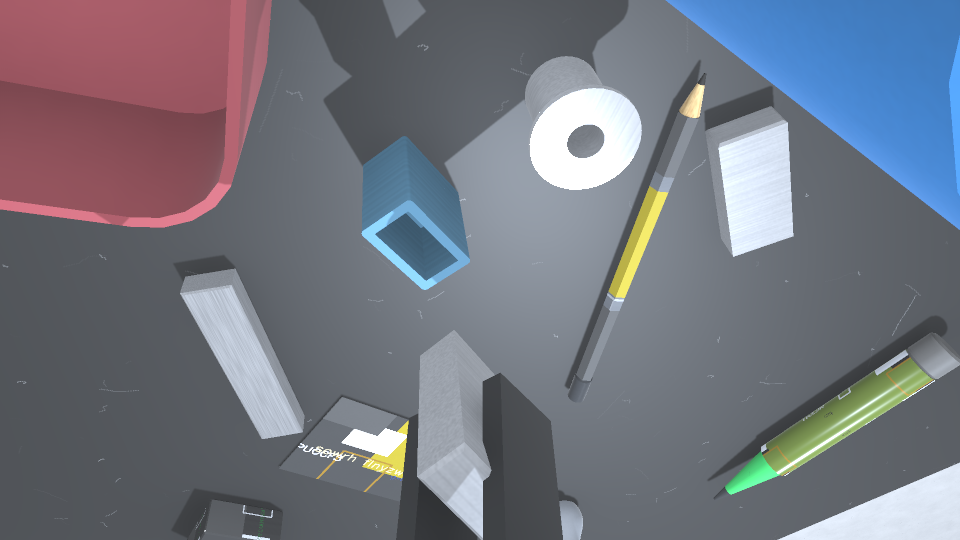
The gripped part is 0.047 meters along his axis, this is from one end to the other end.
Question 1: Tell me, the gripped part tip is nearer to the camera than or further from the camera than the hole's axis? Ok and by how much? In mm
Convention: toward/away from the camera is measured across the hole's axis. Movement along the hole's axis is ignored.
10.8 mm further
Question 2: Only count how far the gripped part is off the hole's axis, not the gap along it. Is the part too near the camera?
No
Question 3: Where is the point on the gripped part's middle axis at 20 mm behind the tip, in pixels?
(469, 416)
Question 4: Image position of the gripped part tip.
(464, 371)
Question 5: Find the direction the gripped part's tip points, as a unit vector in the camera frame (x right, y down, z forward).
[-0.07, -0.32, 0.94]
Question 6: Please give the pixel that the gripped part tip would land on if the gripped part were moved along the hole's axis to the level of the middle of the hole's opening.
(451, 275)
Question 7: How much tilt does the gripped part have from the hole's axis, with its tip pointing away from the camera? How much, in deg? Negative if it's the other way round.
+21.8
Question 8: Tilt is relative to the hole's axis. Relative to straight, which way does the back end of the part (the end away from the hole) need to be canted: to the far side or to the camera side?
Far side
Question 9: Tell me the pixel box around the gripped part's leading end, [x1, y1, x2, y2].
[425, 332, 502, 408]
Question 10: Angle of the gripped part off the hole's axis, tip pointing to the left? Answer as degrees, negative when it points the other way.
-1.4
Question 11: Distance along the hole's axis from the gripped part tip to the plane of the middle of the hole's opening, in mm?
34.8 mm
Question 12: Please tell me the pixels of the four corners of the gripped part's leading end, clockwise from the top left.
(425, 354), (453, 332), (502, 387), (475, 408)
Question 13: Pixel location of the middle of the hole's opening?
(417, 247)
